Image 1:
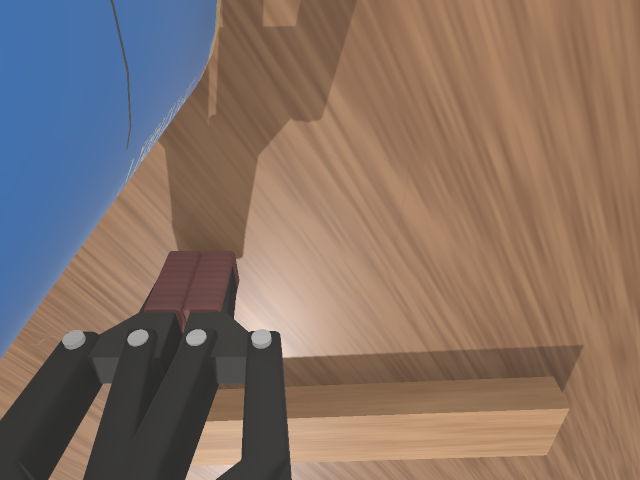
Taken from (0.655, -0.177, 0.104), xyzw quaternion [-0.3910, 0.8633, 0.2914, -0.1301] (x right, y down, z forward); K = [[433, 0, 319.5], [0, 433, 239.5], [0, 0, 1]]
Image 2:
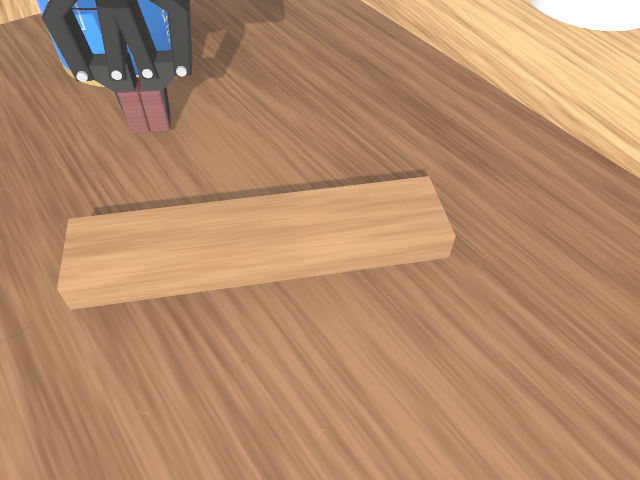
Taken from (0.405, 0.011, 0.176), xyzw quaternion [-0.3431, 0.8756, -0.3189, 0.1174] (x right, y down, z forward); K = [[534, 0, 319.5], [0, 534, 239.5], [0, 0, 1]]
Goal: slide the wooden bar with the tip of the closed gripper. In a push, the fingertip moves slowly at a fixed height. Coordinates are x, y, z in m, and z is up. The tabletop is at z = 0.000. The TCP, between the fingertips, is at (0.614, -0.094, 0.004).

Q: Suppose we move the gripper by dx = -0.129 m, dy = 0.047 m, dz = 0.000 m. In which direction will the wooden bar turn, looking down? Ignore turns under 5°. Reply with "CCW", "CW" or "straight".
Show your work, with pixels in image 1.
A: The push goes from (205, 266) to (350, 467).
In image 1, it goes mostly down.
The center of mass is at (363, 423). Projected to the push's height, it's at (362, 417).
The push's line passes left of the center of mass.
Pushing down, left of the center of mass, turns it counterclockwise.
Answer: CCW

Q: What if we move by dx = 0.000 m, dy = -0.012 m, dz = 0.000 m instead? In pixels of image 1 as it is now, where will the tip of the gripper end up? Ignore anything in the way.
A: (232, 245)
